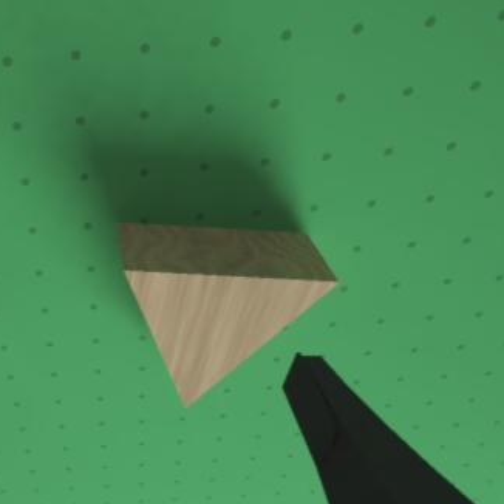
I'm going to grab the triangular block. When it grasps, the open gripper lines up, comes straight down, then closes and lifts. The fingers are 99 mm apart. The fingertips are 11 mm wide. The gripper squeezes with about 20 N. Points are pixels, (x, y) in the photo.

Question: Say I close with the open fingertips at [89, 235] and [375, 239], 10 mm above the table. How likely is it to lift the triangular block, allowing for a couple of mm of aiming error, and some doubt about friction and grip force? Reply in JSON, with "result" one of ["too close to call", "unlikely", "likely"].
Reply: {"result": "too close to call"}
